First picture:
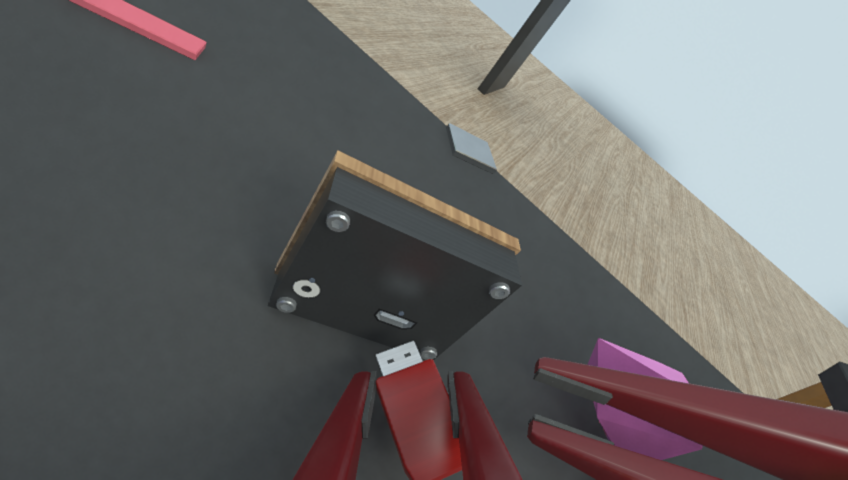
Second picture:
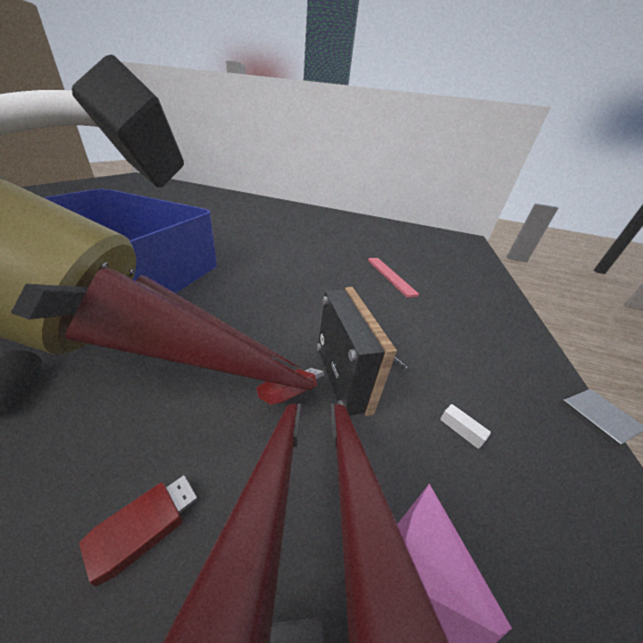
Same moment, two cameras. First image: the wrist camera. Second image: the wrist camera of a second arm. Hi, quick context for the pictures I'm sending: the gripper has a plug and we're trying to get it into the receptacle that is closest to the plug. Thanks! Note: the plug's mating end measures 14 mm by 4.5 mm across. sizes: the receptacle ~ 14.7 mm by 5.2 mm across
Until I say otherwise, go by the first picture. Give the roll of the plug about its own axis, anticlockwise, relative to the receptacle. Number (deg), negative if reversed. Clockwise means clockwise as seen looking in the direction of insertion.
+31
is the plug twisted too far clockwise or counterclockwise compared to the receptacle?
counterclockwise
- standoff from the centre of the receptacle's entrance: 12.8 mm
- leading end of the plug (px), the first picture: (395, 350)
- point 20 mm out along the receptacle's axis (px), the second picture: (307, 373)
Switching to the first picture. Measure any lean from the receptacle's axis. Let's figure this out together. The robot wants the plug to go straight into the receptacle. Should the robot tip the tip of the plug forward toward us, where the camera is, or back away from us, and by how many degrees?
Back away from us, 6 degrees.
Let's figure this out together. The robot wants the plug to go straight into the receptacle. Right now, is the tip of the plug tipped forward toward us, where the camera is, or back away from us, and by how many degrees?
Forward toward us, 6 degrees.
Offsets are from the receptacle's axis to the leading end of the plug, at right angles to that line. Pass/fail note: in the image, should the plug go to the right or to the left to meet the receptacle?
To the left
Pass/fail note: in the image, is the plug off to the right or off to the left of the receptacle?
Off to the right
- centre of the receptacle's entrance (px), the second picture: (334, 370)
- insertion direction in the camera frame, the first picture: [0.01, -0.69, 0.72]
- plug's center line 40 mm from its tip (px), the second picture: (267, 394)
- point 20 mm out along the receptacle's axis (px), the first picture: (390, 368)
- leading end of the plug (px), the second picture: (317, 372)
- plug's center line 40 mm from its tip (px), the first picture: (440, 466)
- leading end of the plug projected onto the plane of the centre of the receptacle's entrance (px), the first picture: (396, 320)
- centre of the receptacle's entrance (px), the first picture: (394, 320)
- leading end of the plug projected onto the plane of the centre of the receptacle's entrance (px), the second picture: (335, 370)
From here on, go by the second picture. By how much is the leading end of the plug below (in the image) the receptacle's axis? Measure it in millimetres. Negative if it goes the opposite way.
+0.1
